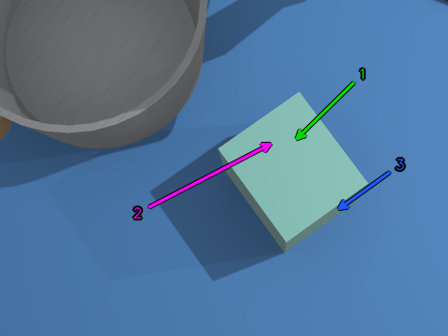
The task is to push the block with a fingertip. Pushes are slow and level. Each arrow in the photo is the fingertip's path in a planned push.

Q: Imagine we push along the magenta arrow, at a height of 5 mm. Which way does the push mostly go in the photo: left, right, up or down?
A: right

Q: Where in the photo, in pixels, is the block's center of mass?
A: [291, 176]

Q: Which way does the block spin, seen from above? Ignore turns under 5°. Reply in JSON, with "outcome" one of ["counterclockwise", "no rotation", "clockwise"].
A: {"outcome": "clockwise"}
